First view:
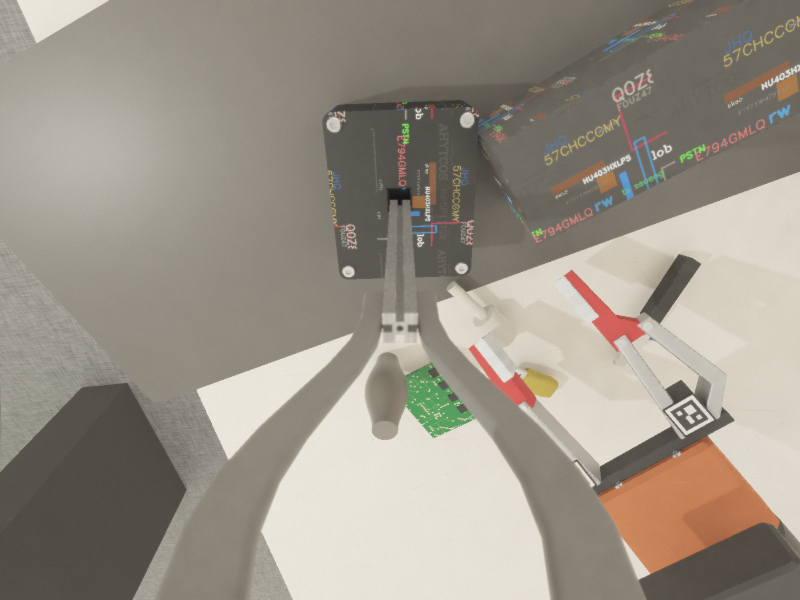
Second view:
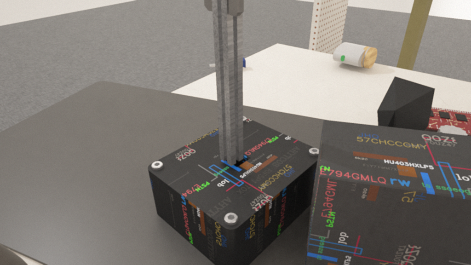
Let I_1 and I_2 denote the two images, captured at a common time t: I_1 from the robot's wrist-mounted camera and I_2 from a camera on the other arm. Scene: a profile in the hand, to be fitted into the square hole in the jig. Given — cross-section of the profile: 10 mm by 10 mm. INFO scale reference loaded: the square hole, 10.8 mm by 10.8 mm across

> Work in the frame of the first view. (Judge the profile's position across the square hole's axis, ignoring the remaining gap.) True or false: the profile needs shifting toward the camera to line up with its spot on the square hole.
True
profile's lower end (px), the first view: (400, 209)
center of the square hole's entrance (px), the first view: (399, 200)
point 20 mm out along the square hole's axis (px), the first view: (399, 212)
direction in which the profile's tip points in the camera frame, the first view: [0.00, -0.49, 0.87]
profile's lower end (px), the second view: (231, 158)
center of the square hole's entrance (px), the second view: (236, 158)
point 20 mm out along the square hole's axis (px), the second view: (236, 131)
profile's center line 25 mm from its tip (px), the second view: (230, 123)
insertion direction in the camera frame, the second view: [0.02, 0.85, 0.53]
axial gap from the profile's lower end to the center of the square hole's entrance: 2.0 mm
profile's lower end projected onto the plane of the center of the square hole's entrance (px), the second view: (231, 161)
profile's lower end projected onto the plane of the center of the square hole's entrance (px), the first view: (400, 208)
